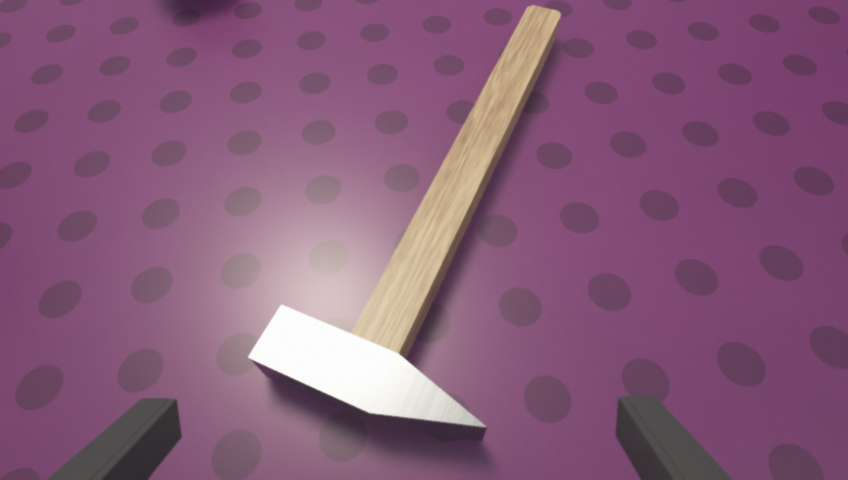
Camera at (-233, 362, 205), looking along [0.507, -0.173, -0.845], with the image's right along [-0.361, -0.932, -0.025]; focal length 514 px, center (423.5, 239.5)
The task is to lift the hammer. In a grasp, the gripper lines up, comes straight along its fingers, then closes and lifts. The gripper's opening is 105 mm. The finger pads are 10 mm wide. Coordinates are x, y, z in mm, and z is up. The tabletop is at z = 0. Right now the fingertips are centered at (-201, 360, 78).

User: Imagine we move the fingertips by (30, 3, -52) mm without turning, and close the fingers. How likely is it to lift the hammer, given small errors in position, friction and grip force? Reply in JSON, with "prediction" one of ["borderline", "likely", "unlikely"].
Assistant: {"prediction": "unlikely"}
